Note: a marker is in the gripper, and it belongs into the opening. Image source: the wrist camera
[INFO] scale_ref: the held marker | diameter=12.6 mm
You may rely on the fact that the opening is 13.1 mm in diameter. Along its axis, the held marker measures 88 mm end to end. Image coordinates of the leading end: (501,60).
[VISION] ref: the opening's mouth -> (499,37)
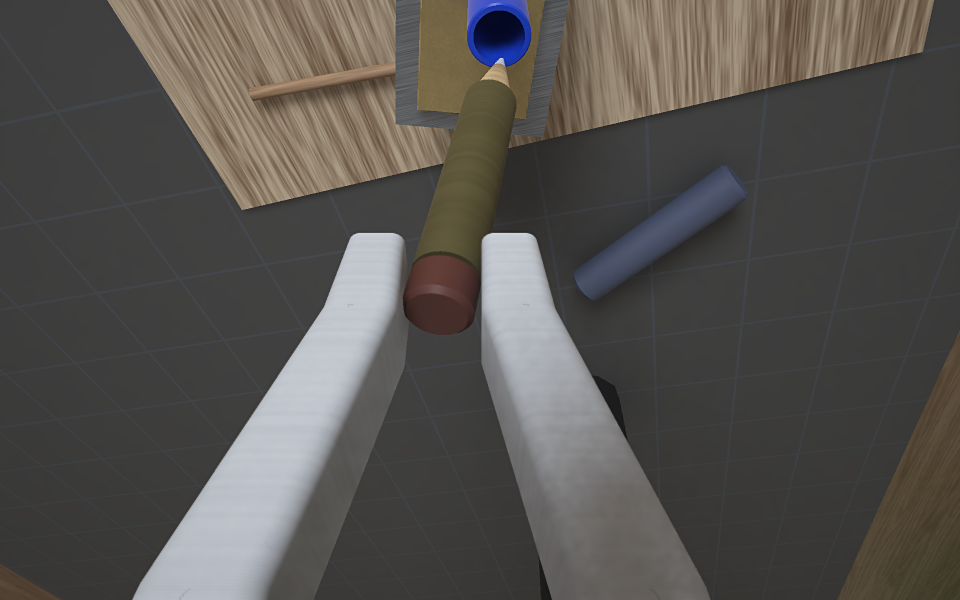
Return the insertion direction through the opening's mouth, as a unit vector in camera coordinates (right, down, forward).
[0.00, -0.69, 0.72]
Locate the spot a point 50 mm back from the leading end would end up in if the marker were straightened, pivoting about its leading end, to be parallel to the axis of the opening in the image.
(507,164)
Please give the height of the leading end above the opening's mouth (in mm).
0 mm
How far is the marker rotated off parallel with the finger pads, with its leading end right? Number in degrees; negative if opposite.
8
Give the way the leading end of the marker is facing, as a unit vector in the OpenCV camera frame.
[0.14, -0.73, 0.66]
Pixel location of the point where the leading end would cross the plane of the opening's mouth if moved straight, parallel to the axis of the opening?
(501,59)
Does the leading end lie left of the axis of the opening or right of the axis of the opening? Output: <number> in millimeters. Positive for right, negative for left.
0
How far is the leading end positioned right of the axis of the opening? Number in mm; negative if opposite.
0
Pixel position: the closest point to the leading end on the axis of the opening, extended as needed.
(499,37)
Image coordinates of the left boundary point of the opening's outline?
(473,39)
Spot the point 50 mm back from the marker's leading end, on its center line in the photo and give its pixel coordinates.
(471,176)
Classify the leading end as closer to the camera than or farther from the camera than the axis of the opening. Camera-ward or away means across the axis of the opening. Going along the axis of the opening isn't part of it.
farther
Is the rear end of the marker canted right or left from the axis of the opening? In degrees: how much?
left, 9 degrees
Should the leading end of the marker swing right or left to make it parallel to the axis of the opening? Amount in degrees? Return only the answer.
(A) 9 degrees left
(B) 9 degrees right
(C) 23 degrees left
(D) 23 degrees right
A
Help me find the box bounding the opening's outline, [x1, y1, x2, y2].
[473, 10, 524, 62]
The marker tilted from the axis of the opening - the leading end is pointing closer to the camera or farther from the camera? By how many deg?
closer, 3 degrees
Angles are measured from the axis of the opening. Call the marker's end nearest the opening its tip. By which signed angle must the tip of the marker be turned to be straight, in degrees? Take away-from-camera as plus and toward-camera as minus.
+3°
